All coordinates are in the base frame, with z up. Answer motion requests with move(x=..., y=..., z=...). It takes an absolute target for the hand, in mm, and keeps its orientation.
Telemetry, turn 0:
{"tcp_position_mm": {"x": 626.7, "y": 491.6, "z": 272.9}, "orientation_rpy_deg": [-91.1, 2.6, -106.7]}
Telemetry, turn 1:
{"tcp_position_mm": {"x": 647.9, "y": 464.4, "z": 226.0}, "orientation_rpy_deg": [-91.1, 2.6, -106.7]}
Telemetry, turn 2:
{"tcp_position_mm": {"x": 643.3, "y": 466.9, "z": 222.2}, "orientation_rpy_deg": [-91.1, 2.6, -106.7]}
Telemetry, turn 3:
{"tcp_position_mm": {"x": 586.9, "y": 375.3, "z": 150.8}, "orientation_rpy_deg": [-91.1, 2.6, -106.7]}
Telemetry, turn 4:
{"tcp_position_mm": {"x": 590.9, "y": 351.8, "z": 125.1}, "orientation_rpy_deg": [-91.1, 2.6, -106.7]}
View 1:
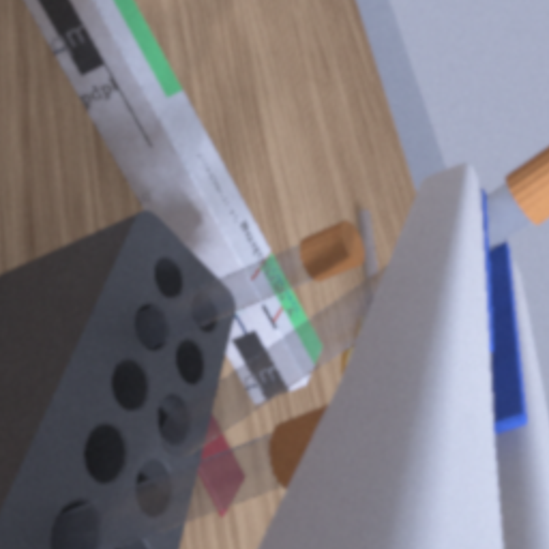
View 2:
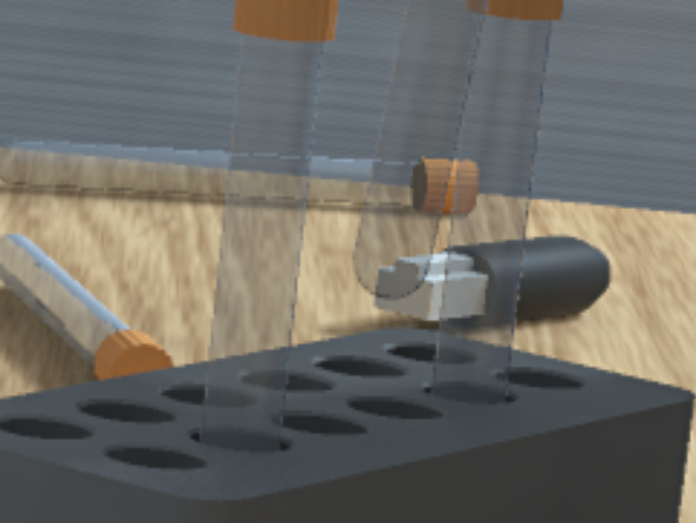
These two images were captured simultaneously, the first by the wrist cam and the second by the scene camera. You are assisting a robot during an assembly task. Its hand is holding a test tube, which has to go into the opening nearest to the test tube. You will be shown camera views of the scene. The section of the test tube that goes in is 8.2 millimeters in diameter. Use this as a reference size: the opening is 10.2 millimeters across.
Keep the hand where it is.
move(x=590.9, y=351.8, z=125.1)

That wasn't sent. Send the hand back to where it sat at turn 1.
move(x=647.9, y=464.4, z=226.0)
